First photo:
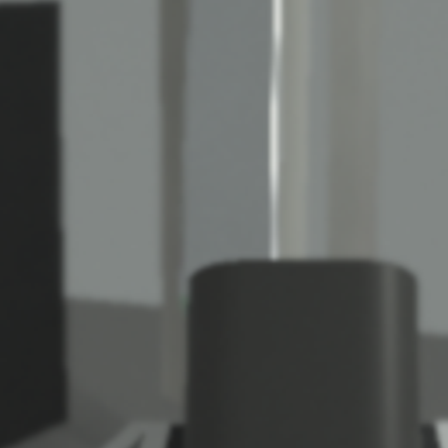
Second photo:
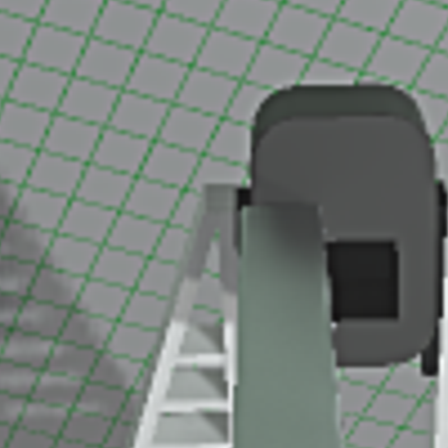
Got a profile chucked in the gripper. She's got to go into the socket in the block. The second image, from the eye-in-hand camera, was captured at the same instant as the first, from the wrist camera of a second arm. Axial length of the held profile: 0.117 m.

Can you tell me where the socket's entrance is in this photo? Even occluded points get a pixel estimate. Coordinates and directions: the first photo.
(316, 295)
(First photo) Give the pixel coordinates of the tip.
(229, 308)
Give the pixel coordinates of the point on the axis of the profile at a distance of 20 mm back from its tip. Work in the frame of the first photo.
(233, 130)
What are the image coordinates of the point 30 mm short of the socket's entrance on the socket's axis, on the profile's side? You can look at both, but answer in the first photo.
(315, 34)
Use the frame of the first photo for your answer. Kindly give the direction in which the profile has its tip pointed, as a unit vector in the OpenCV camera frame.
[-0.01, 0.98, -0.22]
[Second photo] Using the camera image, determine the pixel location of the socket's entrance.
(356, 280)
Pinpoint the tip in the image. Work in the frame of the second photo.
(282, 244)
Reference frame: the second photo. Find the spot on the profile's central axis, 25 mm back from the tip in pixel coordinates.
(283, 309)
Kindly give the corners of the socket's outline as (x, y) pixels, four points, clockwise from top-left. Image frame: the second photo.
(313, 241), (397, 239), (398, 320), (315, 322)
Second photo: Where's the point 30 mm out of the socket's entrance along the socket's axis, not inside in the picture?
(365, 352)
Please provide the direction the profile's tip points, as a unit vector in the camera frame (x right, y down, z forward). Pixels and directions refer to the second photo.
[-0.01, -0.41, 0.91]
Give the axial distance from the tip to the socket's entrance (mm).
0
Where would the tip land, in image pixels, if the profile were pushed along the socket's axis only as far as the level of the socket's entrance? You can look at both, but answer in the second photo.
(282, 243)
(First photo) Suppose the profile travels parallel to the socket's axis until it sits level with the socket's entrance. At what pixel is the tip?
(229, 311)
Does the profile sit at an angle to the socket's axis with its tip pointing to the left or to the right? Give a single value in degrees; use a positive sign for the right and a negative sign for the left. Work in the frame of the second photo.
0
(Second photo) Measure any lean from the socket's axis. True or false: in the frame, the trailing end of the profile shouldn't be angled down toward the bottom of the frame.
True
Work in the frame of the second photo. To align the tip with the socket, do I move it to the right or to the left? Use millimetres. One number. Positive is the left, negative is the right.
-9
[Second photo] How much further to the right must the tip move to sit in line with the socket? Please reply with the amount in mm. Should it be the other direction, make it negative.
+9
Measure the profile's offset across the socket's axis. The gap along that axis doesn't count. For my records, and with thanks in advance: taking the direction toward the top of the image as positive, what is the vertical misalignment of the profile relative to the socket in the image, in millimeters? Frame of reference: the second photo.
+5 mm
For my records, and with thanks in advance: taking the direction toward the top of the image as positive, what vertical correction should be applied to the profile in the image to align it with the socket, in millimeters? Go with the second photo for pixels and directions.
-5 mm
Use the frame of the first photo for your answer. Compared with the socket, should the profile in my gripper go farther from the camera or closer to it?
It should go closer to the camera.
